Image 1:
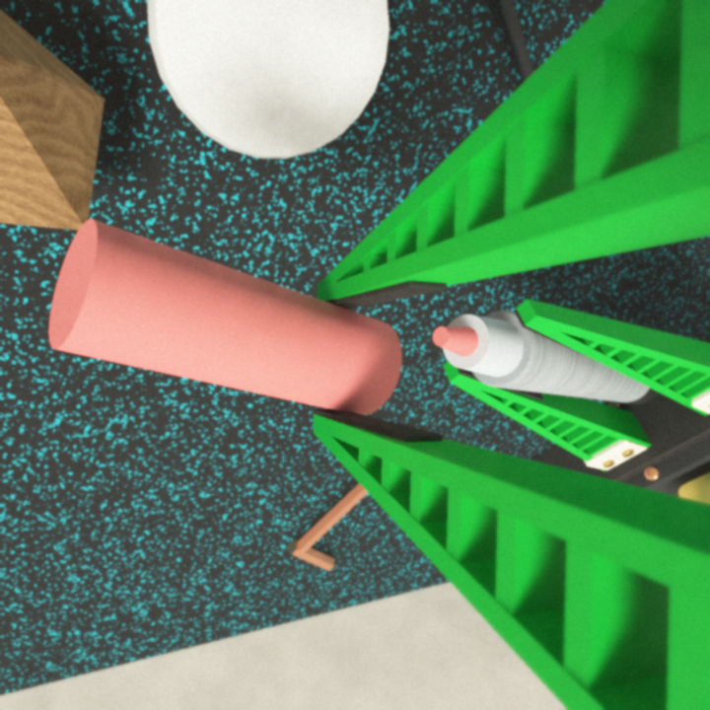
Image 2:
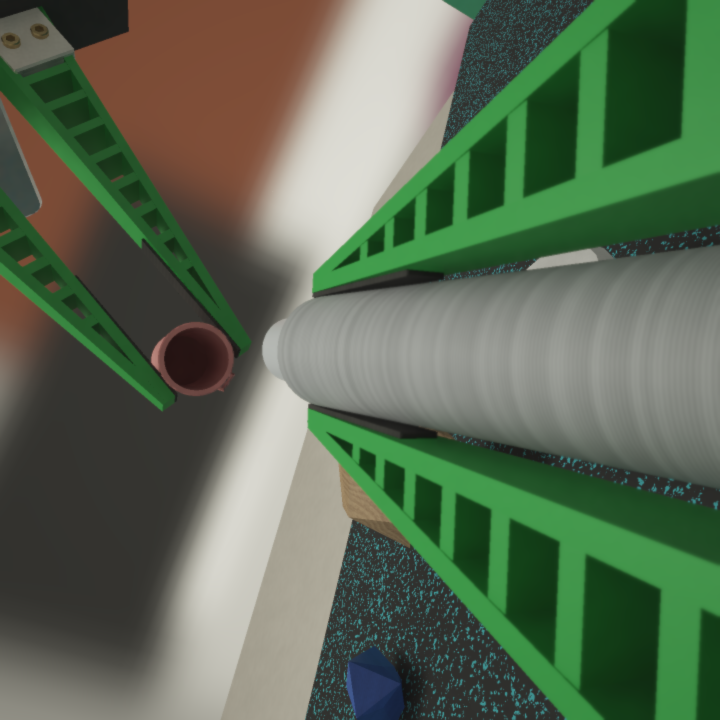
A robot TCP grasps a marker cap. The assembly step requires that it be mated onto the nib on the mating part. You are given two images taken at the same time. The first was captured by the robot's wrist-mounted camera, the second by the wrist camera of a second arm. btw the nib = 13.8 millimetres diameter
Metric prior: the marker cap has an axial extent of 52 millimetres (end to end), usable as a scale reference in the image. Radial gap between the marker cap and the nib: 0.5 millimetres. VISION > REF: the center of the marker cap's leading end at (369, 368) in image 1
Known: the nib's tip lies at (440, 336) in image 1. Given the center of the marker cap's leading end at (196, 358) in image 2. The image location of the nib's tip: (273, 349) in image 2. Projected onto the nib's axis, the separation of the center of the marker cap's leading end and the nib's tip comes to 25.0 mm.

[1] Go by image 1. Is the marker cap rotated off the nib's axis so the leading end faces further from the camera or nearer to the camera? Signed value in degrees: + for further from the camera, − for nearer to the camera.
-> -8.4

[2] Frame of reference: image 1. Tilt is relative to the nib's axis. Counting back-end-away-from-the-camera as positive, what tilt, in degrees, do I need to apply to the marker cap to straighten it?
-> -8.4 degrees

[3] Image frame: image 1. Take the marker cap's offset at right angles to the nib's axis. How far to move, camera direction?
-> 4 mm away from the camera.

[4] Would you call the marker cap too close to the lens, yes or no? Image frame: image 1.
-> Yes

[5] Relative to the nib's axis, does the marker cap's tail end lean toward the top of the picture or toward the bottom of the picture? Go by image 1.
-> Up

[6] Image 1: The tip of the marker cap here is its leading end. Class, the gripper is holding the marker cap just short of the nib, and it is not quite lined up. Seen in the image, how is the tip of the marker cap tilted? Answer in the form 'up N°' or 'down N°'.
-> down 6.2°
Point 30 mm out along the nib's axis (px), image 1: (343, 315)
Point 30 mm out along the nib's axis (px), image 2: (226, 347)
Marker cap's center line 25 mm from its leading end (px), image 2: (187, 359)
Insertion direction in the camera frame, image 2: [0.51, 0.03, -0.86]
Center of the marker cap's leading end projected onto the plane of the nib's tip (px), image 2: (231, 362)
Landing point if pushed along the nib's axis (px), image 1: (448, 378)
